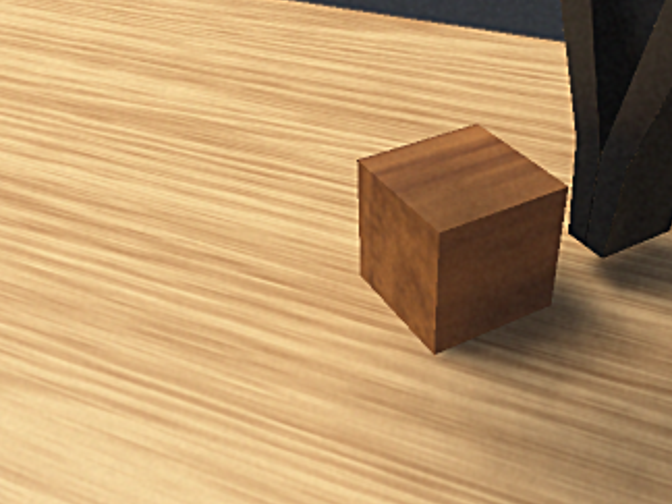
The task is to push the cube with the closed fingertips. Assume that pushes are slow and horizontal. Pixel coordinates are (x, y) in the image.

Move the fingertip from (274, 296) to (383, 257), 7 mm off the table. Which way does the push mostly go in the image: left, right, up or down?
right

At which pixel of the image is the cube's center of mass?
(456, 234)

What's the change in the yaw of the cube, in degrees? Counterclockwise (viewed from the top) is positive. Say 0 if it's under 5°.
-6
